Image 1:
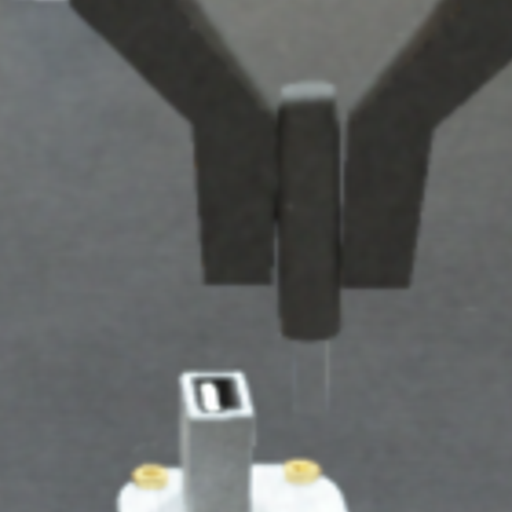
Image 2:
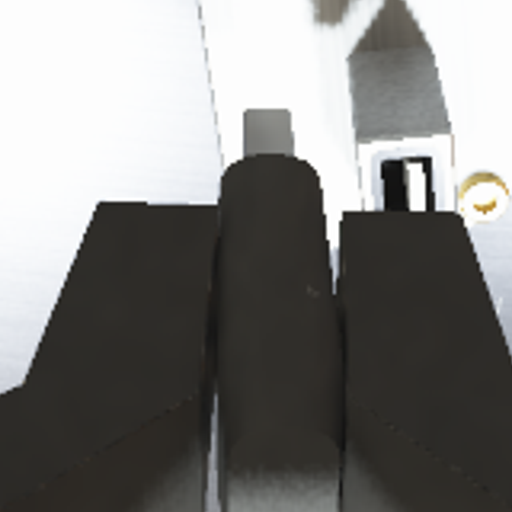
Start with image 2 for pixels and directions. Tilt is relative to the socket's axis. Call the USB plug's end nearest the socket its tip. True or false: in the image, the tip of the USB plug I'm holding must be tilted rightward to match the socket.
True

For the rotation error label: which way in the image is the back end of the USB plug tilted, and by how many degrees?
Right, 2°

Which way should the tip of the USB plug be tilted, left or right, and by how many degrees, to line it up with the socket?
Right, 2 degrees

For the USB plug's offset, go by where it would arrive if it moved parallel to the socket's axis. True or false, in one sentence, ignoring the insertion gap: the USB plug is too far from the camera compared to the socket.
False, it is not too far from the camera.

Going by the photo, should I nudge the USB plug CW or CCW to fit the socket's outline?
Nudge it 8° CCW.

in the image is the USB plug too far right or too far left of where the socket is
too far left

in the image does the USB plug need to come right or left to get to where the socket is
right

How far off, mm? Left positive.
13.4 mm
